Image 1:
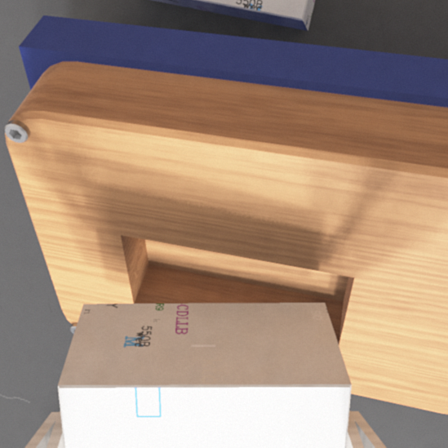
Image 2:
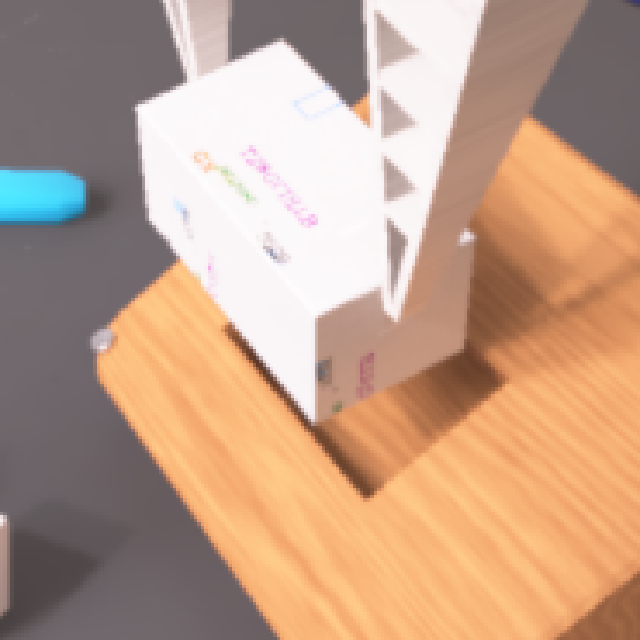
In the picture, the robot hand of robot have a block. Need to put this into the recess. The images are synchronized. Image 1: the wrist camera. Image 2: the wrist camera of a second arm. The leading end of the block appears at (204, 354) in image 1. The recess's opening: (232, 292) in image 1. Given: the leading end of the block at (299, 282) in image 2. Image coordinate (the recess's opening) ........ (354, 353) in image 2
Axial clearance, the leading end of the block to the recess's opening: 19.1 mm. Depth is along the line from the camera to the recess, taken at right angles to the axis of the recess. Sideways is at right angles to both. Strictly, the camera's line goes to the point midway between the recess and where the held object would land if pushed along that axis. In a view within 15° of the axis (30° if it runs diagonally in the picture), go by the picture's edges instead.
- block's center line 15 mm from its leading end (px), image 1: (204, 398)
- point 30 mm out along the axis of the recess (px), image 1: (205, 401)
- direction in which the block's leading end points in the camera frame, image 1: [0.01, -0.34, 0.94]
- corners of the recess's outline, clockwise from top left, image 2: (221, 328), (344, 221), (509, 381), (365, 502)
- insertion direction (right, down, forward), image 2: [0.58, 0.51, 0.63]
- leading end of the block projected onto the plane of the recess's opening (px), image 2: (349, 342)
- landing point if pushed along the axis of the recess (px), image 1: (221, 288)
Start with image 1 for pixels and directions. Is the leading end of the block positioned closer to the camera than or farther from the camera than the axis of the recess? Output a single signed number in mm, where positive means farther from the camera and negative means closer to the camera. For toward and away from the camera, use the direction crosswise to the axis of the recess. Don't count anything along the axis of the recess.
0
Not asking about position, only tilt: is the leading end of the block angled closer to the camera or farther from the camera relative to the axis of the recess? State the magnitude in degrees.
26 degrees farther
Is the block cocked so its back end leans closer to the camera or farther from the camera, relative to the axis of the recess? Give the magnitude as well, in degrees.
26 degrees closer
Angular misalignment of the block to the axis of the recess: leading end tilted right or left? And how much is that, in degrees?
10 degrees left
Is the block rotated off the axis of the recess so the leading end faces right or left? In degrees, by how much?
10 degrees left
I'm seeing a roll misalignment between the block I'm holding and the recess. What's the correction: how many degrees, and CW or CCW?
2° CW
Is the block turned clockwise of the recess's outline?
No.
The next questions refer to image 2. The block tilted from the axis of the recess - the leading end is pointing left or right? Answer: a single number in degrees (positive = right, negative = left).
-24
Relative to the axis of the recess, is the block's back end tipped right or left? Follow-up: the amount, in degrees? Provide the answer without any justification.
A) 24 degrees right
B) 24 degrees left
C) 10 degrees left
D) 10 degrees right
A
